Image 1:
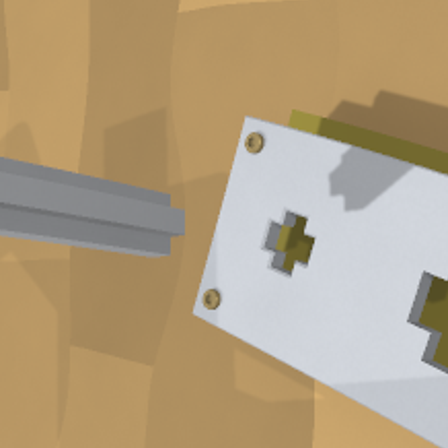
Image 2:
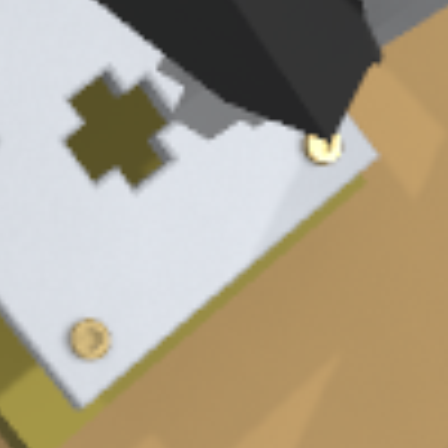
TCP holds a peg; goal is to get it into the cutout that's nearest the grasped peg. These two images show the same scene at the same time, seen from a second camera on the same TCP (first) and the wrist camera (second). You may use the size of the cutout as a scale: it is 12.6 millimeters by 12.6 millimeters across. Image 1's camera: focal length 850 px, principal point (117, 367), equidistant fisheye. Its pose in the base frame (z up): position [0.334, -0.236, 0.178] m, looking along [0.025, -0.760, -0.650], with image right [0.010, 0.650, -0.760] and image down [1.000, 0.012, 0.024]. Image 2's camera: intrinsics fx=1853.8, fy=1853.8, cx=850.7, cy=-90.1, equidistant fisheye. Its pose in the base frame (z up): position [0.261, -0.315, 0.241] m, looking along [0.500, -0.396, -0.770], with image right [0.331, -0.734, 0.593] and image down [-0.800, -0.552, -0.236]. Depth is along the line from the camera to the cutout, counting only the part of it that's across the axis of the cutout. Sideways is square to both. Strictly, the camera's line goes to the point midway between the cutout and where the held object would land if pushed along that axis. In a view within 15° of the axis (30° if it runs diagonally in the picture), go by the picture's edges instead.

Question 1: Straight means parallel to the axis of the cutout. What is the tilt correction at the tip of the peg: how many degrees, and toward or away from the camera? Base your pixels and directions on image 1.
4° toward the camera
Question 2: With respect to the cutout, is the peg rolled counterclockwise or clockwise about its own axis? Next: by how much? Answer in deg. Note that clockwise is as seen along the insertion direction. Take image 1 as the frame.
Counterclockwise, 23°
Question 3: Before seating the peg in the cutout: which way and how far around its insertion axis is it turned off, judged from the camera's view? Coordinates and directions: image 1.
counterclockwise 23°
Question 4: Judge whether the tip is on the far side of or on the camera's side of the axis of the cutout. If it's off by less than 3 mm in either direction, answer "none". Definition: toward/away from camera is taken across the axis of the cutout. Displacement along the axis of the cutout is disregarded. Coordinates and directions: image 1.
none
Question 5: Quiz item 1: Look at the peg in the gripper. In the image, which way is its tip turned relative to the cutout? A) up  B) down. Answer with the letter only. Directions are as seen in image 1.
B
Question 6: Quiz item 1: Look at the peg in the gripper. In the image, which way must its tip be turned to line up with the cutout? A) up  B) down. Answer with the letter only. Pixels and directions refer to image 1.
A
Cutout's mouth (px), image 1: (287, 242)
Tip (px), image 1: (163, 226)
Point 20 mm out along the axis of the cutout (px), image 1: (224, 234)
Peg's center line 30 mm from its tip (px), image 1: (35, 202)
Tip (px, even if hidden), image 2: (214, 80)
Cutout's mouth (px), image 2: (121, 129)
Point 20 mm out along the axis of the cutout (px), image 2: (168, 103)
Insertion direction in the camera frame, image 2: [-0.59, 0.24, 0.77]
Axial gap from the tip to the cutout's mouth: 36.3 mm
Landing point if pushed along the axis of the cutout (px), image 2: (122, 129)
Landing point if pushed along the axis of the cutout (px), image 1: (287, 242)
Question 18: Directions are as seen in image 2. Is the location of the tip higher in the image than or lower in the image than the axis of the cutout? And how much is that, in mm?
Lower, 0.1 mm
